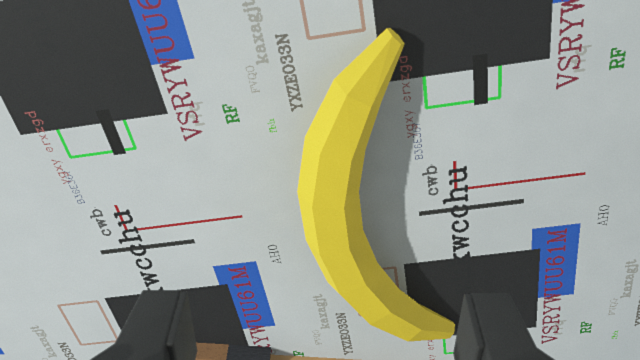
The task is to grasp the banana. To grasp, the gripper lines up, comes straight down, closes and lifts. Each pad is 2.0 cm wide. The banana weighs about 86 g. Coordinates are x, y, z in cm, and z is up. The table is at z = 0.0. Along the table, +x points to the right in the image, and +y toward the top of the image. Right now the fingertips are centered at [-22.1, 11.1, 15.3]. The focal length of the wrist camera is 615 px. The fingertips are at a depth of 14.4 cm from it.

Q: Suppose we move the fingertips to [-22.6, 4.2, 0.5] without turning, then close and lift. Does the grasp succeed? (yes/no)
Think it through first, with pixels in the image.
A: Open fingertips: [253, 189] and [378, 190]
Their height above the table: 0.5 cm
Way in: clear.
The fingers overlap it by 2.1 cm from their tips.
Width at the pads: 3.1 cm
Once gripped, the pads press on it about 5° from head-on.
Weight: about 86 g
Center of mass: [357, 229], 2.5 cm horizontally from the middle of where it's gripped
The pads can hold that.
Answer: yes
